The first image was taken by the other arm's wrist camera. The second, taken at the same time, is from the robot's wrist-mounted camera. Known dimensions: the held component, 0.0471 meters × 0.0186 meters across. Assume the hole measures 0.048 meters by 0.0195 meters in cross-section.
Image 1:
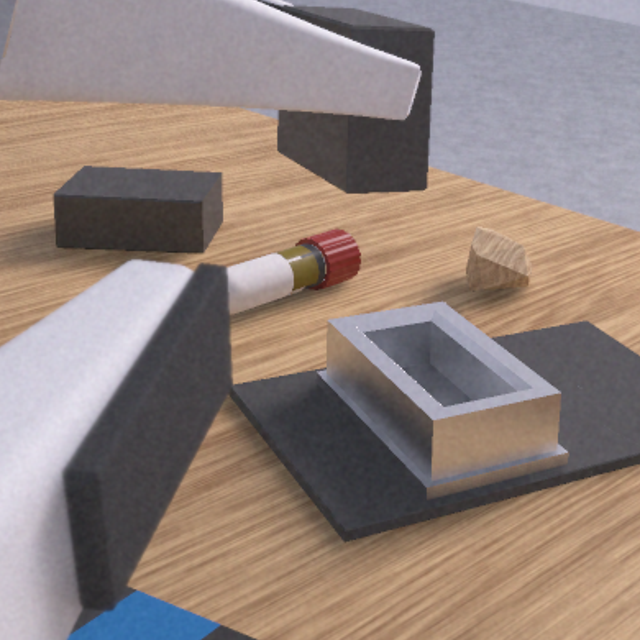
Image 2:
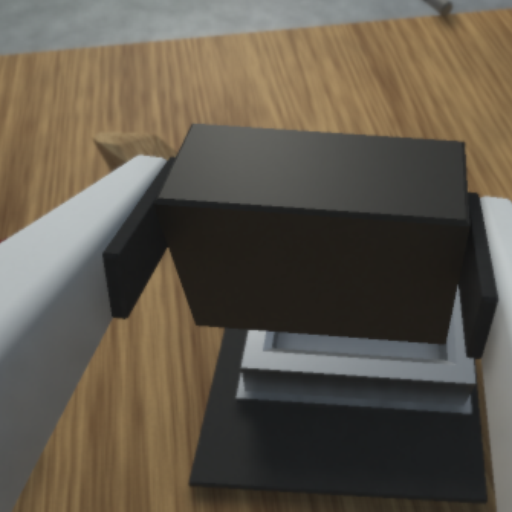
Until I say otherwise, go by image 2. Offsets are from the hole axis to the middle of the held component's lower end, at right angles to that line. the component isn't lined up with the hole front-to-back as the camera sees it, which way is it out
forward, toward the camera

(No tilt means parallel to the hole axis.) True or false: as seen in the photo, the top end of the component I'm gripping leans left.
True

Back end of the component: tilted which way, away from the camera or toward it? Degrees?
Away from the camera, 3°

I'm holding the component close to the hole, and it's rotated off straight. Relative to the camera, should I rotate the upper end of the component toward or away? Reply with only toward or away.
toward

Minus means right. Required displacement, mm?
-9.0 mm

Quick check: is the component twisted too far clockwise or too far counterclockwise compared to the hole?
clockwise
